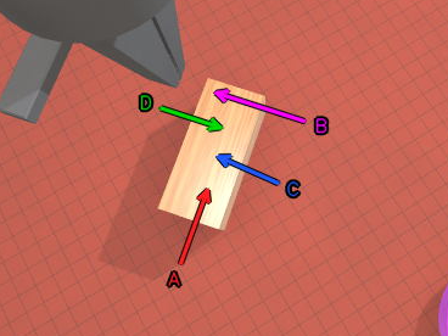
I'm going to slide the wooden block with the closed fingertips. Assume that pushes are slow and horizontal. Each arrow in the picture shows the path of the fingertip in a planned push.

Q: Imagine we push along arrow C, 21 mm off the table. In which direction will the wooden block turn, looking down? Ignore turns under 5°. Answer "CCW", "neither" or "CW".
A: neither

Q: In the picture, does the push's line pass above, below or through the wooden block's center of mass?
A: Through it

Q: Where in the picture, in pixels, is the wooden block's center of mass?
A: [216, 156]

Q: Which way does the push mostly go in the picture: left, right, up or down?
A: left

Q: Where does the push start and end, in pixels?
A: From [277, 182] to [219, 157]
